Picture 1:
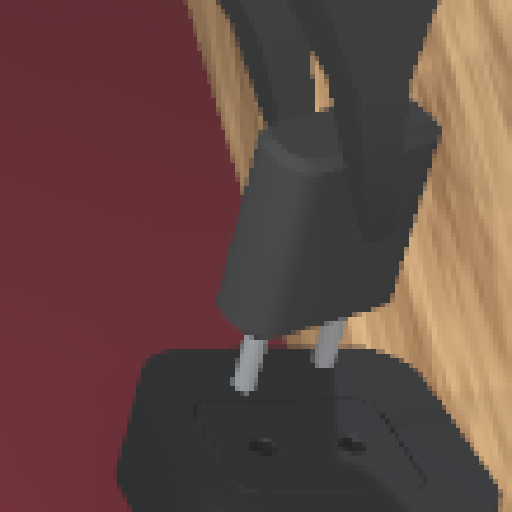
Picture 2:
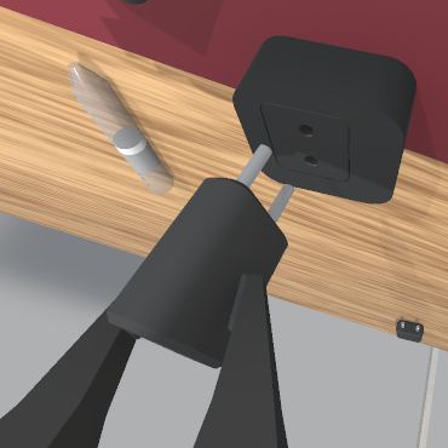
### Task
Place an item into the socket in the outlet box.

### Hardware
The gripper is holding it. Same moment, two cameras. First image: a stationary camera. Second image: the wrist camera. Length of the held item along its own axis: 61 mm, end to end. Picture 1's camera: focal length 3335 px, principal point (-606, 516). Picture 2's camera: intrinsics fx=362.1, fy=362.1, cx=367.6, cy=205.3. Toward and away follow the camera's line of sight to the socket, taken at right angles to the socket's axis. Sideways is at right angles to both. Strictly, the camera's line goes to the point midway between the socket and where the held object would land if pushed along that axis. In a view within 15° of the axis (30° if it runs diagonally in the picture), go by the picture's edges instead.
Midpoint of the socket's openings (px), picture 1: (308, 445)
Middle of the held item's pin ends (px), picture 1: (282, 375)
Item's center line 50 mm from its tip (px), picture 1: (339, 173)
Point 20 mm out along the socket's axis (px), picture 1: (332, 363)
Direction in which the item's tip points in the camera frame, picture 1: [-0.03, 0.73, 0.68]
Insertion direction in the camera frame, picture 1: [-0.08, 0.80, 0.59]
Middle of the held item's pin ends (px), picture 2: (278, 168)
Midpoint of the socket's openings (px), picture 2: (308, 146)
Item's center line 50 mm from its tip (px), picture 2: (193, 307)
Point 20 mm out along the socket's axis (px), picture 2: (292, 189)
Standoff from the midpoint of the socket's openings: 20 mm
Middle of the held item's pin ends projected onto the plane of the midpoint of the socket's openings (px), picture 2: (297, 125)
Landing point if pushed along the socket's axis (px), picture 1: (260, 455)
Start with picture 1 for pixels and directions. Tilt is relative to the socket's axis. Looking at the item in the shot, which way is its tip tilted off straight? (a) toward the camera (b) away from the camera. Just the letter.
b
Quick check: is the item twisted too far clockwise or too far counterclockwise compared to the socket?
counterclockwise
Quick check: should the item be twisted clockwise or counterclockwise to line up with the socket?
clockwise
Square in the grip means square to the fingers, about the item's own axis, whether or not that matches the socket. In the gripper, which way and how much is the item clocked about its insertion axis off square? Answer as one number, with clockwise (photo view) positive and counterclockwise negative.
-13°
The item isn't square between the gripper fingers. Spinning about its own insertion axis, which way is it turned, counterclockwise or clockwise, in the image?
counterclockwise
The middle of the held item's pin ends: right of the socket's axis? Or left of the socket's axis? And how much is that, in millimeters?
Left, 8 mm
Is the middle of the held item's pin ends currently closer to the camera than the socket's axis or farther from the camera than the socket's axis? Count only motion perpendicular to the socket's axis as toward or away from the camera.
Closer
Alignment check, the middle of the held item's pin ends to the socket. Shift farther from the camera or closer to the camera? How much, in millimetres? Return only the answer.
Farther, 8 mm
